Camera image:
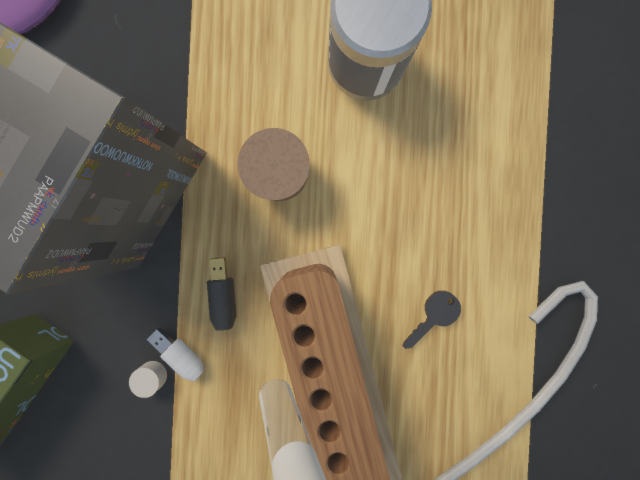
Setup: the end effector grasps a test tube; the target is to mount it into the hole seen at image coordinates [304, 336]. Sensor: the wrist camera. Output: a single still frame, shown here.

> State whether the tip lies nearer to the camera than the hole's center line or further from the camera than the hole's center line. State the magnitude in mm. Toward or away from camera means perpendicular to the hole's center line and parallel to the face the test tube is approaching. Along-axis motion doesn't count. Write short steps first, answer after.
Tip at [275, 393], hole at [304, 336]
Gap along the axis ≈ 68.1 mm
Pushed straight in, it lands at [293, 327]
Its miss has a component of 6.4 px nearer to the camera
Scale that way ≈ 2.18 px/mm
Offset = 6.4 / 2.18 = 2.9 mm
=> Nearer, 2.9 mm
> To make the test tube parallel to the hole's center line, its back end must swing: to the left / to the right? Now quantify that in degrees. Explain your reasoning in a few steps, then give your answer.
Tip at [275, 393]
30 mm back along its center line: [294, 461]
If it were straight, that would be at [255, 461]
The difference has a component of 37.5 px to the right
At about 5.11 px/mm, that's 37.5 / 5.11 = 7.3 mm
Its back end leans asin(7.3 / 30) = 14° that way, so its tip points to the left
=> Left, 14°
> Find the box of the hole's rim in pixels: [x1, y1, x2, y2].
[293, 326, 314, 347]
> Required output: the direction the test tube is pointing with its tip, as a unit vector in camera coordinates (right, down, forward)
[-0.24, -0.03, 0.97]
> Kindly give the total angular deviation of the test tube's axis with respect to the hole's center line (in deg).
14°
